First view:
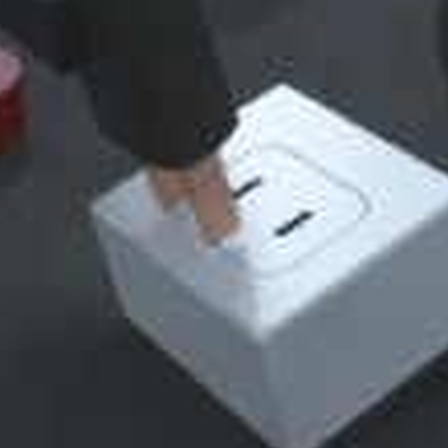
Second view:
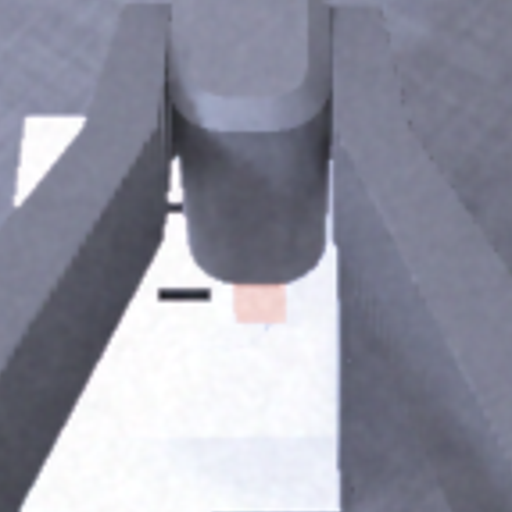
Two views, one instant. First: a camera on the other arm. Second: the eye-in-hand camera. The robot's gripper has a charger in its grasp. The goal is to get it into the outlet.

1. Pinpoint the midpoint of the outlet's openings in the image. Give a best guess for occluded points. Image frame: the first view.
(268, 206)

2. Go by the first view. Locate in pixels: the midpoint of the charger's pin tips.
(201, 219)

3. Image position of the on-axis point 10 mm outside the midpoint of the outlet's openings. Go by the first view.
(255, 155)

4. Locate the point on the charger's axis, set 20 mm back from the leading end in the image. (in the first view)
(166, 117)

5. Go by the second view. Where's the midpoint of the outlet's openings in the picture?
(186, 250)

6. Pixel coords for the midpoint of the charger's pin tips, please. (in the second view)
(261, 274)

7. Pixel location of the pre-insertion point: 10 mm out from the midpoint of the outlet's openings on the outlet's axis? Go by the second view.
(179, 209)

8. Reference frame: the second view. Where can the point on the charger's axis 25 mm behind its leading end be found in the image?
(256, 168)

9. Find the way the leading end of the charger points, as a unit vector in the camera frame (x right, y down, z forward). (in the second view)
[0.00, 0.58, 0.81]

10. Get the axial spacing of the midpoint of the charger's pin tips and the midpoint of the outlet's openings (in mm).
1.4

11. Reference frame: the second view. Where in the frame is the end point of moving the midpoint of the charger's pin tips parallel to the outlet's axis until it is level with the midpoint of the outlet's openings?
(261, 279)

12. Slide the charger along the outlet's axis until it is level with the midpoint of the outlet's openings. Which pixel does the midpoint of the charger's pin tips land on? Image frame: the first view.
(203, 226)

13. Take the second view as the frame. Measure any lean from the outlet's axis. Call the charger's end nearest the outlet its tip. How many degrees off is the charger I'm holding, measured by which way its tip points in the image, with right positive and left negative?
-2°

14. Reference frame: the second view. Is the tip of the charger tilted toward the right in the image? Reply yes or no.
no

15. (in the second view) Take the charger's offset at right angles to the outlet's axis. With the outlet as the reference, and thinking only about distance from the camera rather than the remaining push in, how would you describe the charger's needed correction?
Further from the camera
